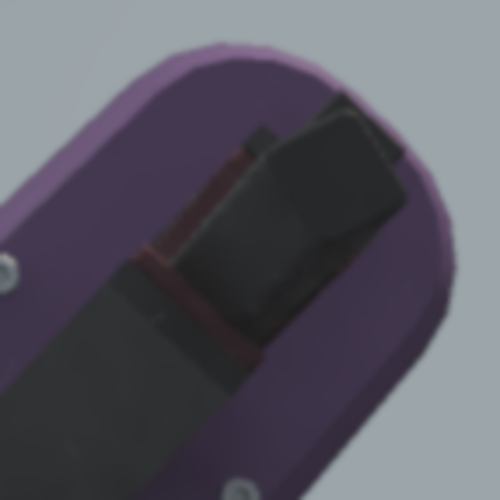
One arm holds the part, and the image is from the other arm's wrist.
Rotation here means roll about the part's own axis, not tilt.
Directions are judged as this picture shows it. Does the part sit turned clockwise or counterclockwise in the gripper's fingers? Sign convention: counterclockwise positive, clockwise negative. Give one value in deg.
-17
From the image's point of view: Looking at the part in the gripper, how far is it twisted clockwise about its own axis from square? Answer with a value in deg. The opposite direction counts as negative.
17
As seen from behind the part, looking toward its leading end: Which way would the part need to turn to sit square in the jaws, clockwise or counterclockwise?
Clockwise
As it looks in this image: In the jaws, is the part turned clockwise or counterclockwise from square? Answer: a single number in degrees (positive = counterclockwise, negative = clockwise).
-17
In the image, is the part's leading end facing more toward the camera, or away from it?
Toward
